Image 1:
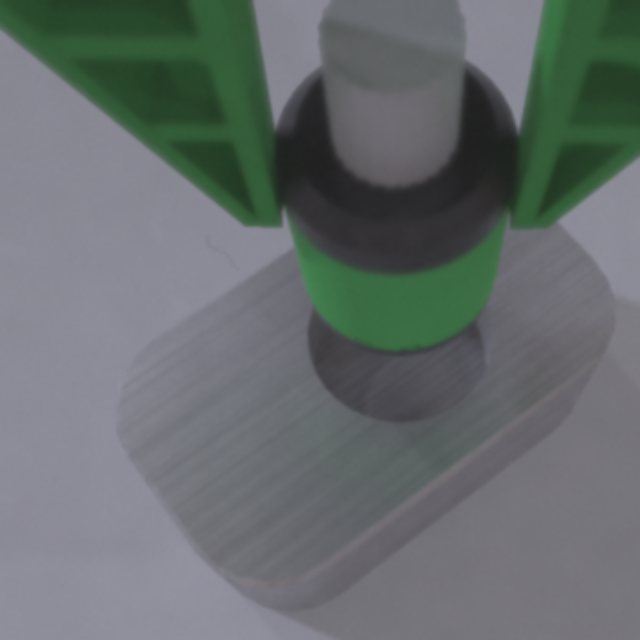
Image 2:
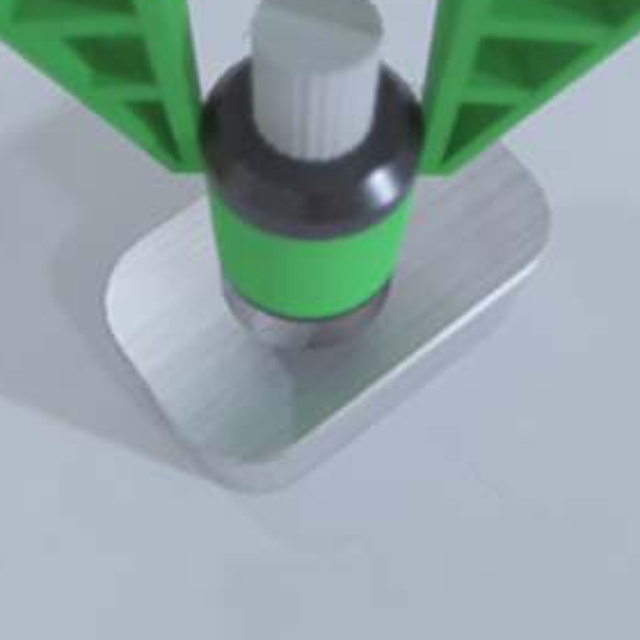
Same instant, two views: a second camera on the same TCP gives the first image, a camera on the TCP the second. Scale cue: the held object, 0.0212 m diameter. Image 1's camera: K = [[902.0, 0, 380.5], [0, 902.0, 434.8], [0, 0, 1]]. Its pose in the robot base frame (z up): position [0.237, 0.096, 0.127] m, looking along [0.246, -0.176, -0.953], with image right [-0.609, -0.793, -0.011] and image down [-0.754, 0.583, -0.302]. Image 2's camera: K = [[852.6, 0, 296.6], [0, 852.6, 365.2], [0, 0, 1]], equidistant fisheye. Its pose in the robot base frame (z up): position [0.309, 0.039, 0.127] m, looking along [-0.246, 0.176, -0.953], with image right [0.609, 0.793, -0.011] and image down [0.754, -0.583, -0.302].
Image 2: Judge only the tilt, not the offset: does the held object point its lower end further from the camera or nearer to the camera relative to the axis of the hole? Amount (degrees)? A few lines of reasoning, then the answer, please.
If it were straight, the held object would be seen about 26° from end-on
It's seen about 27° from end-on
Its rear end leans 27 - 26 = 1° further from the camera, so its lower end points nearer to the camera
So: Nearer, 1°

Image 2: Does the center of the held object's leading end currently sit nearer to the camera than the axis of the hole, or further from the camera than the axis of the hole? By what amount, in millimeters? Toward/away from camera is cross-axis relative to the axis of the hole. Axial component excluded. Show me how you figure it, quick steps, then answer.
Image 2: lower end at (306, 247), hole at (305, 268)
Image 1: lower end at (399, 275), hole at (399, 334)
Let g be the gap along the axis, d the offset away from image 2's camera, and s the offset to the right in image 2
s ≈ 0.1 mm
In image 2 it looks 2.5 mm out along the axis: 0.41 g + 0.91 d = 2.5
In image 1 it looks 6.7 mm out along the axis: 0.41 g - 0.91 d - 0.02 s = 6.7
Solving: g = 11.2 mm, d = -2.3 mm
So: Nearer, 2.3 mm

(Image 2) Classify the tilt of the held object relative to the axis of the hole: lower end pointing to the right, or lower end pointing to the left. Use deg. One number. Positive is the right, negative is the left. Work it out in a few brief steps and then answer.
Lower end at (306, 247)
30 mm back along its center line: (313, 93)
If it were straight, that would be at (306, 100)
The difference has a component of 7.8 px to the right
At about 11.42 px/mm, that's 7.8 / 11.42 = 0.7 mm
Its rear end leans asin(0.7 / 30) = 1° that way, so its lower end points to the left
So: -1
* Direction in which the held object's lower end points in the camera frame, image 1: [0.03, 0.27, 0.96]
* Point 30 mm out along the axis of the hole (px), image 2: (305, 146)
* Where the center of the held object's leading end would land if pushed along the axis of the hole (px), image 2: (306, 284)
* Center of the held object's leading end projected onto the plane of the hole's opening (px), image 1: (398, 317)

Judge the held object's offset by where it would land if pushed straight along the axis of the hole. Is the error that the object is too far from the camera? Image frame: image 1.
Yes

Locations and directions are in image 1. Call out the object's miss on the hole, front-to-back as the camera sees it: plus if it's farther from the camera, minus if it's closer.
+2.3 mm
